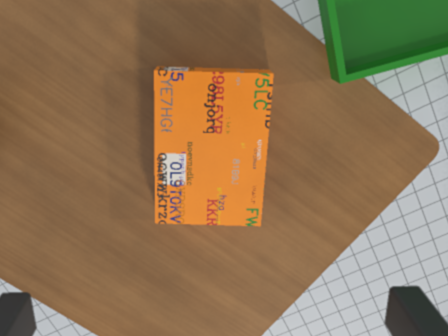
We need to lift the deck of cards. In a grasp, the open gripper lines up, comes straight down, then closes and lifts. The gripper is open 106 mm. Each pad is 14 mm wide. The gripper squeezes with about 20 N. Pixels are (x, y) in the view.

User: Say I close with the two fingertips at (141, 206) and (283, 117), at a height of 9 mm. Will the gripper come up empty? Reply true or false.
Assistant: false
